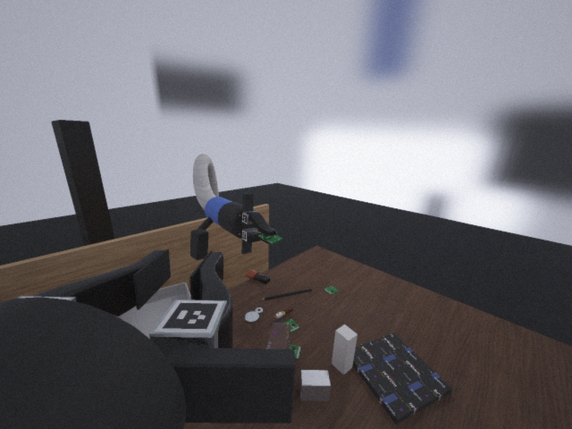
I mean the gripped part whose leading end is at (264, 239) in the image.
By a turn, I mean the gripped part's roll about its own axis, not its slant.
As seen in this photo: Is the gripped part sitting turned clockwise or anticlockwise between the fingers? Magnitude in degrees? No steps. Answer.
clockwise, 13 deg
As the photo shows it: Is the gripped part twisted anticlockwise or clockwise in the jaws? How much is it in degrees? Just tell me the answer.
clockwise, 13 deg
